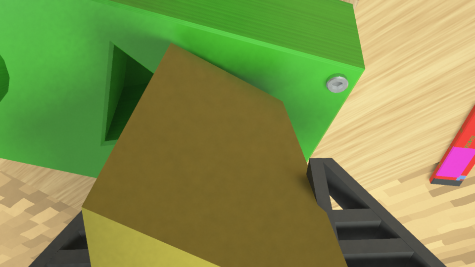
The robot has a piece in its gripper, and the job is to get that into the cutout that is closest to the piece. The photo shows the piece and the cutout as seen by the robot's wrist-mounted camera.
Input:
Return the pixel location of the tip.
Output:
(211, 103)

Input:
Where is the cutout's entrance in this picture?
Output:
(147, 109)

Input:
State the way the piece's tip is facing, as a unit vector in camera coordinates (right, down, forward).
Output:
[-0.03, -0.37, 0.93]

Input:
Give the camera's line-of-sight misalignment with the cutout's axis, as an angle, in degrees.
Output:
46.3°

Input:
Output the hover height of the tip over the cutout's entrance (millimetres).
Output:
8.1 mm

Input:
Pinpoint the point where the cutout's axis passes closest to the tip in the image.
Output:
(141, 130)

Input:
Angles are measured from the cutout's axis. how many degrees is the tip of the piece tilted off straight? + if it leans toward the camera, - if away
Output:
-25.8°

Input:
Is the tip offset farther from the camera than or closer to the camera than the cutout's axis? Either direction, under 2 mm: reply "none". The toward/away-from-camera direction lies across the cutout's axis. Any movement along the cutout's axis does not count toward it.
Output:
closer

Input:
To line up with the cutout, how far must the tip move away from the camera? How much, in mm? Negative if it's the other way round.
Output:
15.8

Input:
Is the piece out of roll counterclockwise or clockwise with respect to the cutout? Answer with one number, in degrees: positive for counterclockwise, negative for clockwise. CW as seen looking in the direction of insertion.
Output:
17.0
